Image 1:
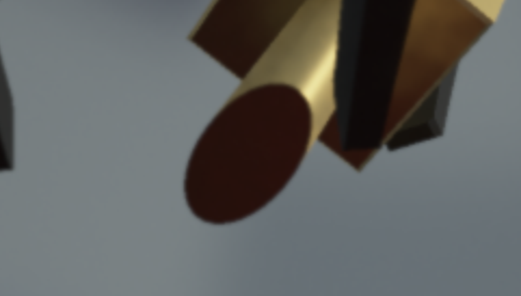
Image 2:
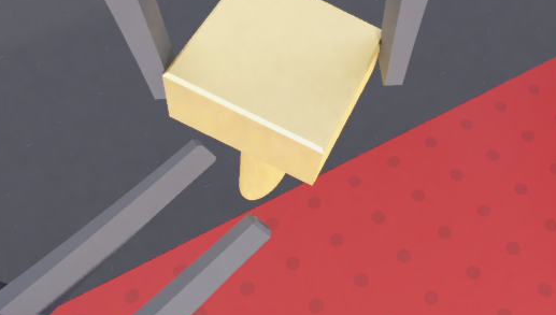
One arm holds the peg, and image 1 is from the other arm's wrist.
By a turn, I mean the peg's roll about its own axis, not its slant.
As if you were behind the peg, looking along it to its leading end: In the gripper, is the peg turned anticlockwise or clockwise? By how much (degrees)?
Clockwise, 30°
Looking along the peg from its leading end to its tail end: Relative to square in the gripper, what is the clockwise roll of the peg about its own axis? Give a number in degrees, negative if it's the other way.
-30
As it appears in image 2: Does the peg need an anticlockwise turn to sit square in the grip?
Yes
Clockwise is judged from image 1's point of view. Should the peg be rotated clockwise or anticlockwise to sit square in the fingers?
Clockwise
